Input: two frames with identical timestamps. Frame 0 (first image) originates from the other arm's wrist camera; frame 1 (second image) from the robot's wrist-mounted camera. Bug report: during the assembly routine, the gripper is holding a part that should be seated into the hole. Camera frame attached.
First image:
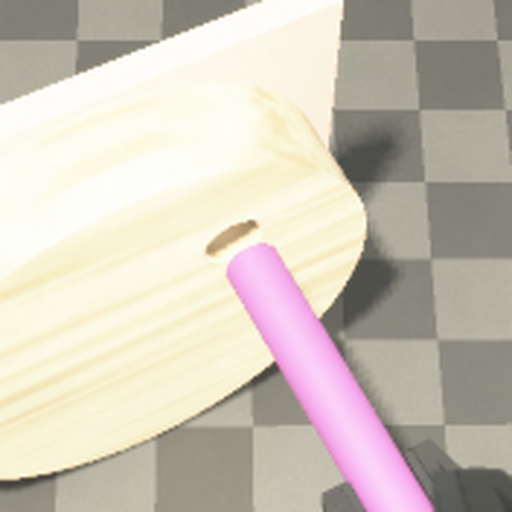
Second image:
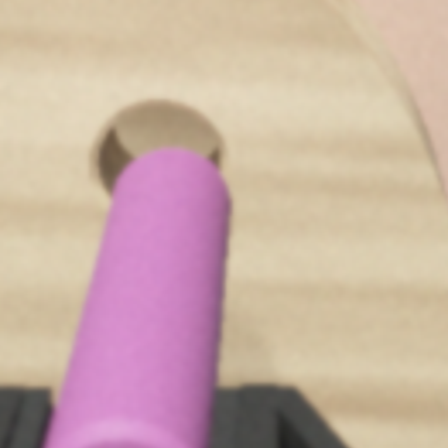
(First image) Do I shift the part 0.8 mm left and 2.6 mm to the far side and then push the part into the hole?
No. That move goes the wrong way. Shift the part 0.8 mm left and 2.6 mm to the near side. Then push it straight in.
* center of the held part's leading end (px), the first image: [248, 258]
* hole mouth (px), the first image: [233, 242]
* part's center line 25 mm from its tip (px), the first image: [314, 369]
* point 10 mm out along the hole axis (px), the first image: [259, 285]
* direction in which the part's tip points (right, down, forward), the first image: [-0.47, -0.75, 0.47]
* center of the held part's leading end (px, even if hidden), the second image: [172, 203]
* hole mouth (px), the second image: [159, 167]
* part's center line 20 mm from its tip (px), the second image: [158, 282]
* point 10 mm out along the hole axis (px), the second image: [152, 202]
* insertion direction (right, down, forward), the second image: [-0.02, -0.22, 0.98]
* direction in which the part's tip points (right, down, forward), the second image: [-0.02, -0.22, 0.98]
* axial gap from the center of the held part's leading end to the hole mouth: 3.1 mm
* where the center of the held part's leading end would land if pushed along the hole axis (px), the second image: [174, 193]
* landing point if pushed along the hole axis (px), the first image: [240, 245]
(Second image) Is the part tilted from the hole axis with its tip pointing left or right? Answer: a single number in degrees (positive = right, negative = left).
0.0
